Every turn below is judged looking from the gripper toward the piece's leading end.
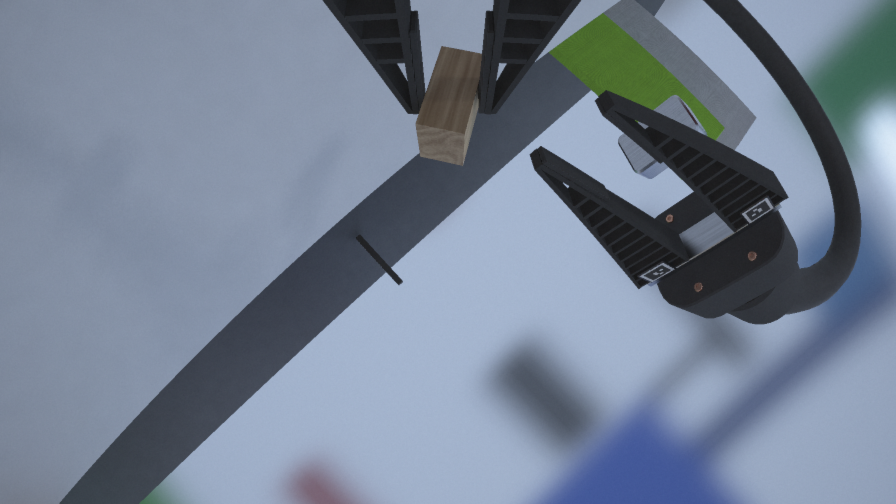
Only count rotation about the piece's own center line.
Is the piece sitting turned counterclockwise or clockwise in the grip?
Clockwise
